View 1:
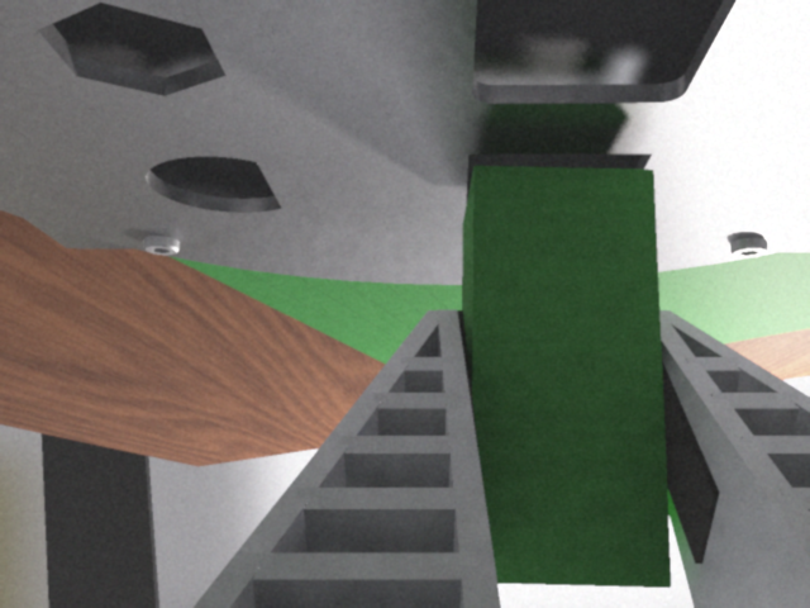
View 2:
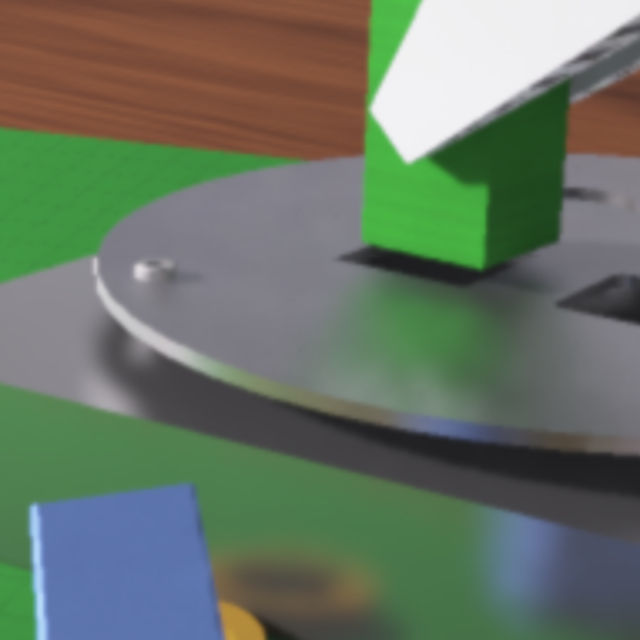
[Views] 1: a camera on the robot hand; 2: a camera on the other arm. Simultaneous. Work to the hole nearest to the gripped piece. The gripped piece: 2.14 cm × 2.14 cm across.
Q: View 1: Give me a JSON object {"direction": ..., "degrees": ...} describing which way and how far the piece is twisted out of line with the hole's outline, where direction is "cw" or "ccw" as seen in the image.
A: {"direction": "cw", "degrees": 2.8}
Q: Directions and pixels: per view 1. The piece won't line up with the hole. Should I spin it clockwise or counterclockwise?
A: Spin it 2.8° counterclockwise.
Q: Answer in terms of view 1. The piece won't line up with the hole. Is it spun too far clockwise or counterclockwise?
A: It's spun 2.8° too far clockwise.
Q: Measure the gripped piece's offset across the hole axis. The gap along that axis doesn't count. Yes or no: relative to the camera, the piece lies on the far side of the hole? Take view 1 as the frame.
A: No
